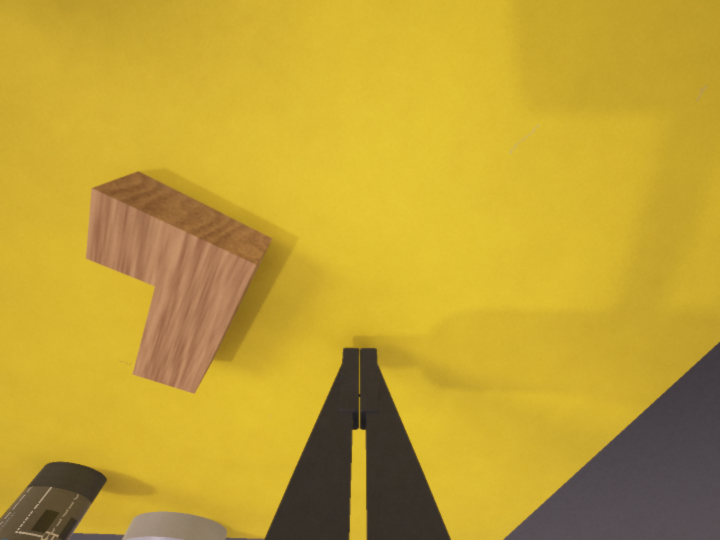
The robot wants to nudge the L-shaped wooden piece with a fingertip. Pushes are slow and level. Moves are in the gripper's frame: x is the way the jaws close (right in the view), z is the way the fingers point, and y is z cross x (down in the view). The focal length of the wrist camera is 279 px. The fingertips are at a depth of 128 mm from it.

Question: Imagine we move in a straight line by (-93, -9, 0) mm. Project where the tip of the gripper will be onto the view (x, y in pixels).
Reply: (149, 340)

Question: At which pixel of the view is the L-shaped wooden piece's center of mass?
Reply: (188, 296)

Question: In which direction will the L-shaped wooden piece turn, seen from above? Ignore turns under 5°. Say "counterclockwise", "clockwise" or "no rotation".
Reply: clockwise

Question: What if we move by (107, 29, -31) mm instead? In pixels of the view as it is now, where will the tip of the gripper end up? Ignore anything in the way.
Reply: (612, 464)
